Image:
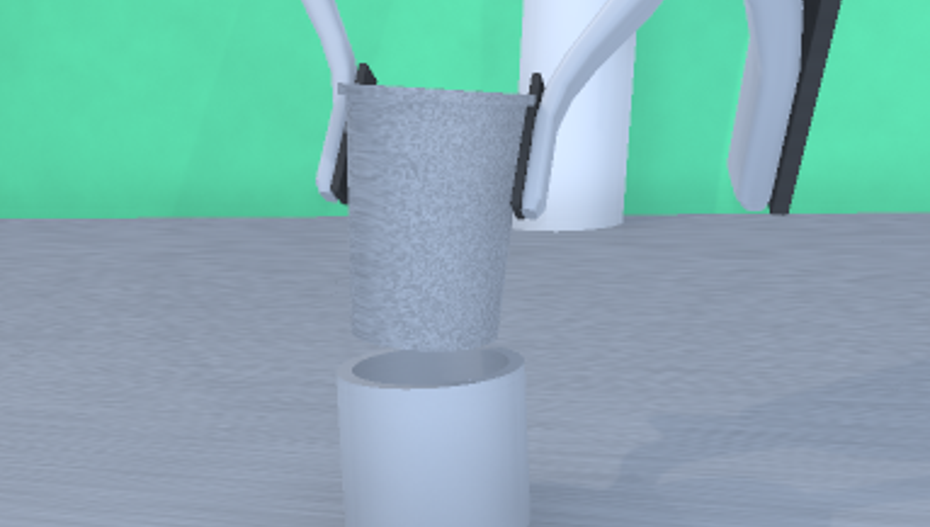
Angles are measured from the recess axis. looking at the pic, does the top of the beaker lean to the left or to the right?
right
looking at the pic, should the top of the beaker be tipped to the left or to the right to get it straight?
left
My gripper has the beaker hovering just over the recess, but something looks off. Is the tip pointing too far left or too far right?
Too far left.
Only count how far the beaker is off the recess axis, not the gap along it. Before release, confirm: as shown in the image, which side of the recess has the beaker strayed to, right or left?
Left
